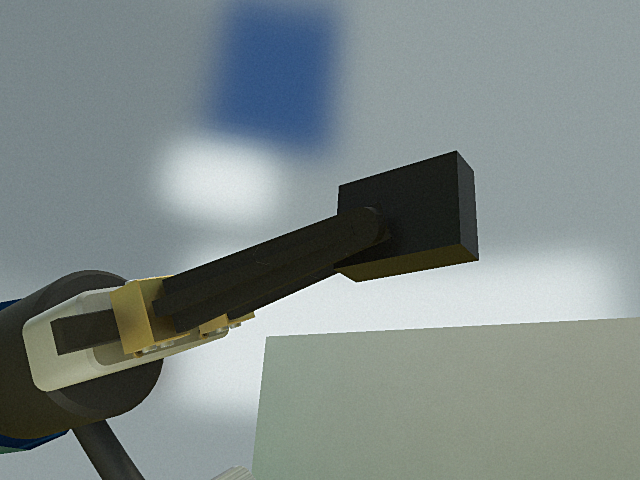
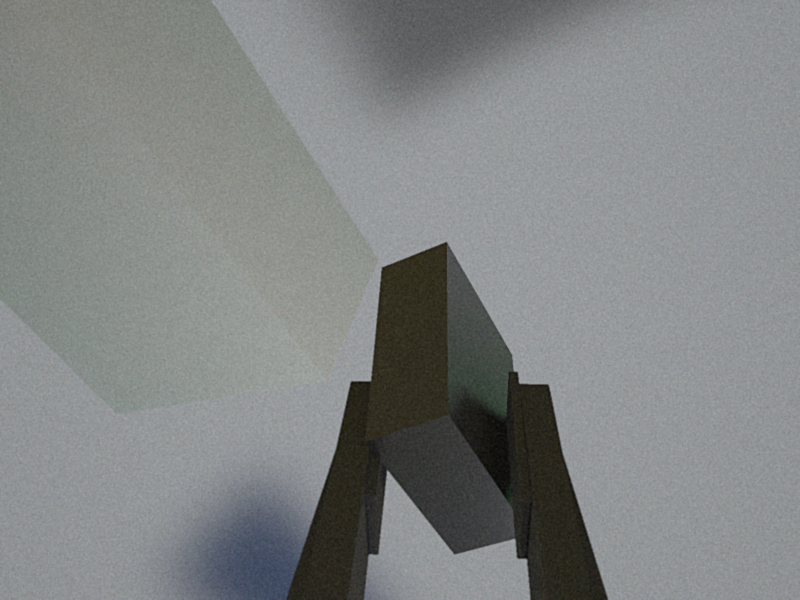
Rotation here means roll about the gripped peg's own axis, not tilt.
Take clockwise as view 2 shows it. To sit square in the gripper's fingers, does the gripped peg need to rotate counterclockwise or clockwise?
Clockwise
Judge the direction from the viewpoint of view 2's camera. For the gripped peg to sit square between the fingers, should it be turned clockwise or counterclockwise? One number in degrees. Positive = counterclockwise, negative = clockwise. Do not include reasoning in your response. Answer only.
-26
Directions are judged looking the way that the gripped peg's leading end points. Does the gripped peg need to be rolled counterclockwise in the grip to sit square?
No
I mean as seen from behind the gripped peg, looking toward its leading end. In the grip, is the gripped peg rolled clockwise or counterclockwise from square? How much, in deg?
26° counterclockwise
